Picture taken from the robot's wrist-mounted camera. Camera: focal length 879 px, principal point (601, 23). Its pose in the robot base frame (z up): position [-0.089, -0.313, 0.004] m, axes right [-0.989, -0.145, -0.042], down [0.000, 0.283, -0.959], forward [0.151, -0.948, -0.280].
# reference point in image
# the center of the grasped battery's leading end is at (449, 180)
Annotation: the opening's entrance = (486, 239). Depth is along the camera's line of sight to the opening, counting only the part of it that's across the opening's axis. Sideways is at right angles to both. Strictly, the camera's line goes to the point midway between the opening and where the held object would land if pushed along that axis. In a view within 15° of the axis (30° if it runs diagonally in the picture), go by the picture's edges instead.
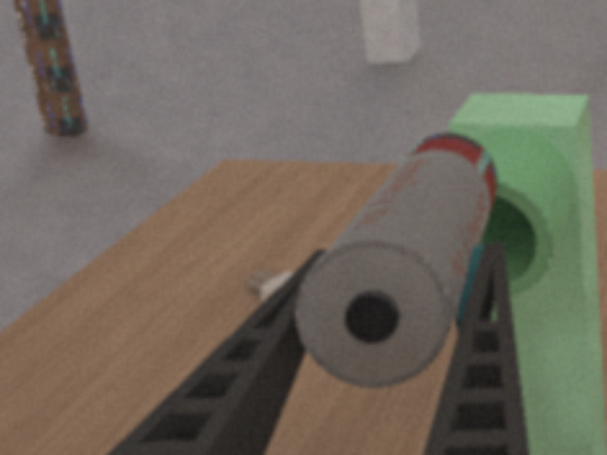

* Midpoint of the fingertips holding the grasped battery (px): (411, 256)
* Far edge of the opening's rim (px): (464, 276)
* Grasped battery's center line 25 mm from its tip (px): (429, 215)
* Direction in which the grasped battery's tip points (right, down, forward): [-0.03, -0.08, 1.00]
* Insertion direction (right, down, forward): [0.14, -0.28, 0.95]
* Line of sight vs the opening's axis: 34°
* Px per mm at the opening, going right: 4.4
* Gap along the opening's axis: 5.7 mm
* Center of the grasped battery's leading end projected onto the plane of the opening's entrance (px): (457, 168)

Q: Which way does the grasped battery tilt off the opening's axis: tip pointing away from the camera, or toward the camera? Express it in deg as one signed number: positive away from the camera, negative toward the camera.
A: +15

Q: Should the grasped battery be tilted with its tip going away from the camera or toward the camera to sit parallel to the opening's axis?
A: Toward

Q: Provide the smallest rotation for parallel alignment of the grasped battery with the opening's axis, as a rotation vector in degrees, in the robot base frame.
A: [-11, 0, -10]

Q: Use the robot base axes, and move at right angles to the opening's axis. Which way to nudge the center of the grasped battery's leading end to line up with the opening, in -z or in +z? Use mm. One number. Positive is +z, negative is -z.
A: -17.5

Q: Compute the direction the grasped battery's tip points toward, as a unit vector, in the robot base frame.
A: [0.18, -0.96, -0.20]

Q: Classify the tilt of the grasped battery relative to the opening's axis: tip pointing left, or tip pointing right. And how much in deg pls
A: 2° left

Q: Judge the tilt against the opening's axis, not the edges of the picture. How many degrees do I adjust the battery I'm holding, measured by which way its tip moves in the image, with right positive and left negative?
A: 2°

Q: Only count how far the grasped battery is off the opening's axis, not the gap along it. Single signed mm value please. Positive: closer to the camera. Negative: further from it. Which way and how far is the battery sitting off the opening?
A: 12.0

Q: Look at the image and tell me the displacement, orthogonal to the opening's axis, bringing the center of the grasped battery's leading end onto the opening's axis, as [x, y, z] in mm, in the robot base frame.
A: [-5.3, 0.0, -17.5]
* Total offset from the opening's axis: 18.3 mm
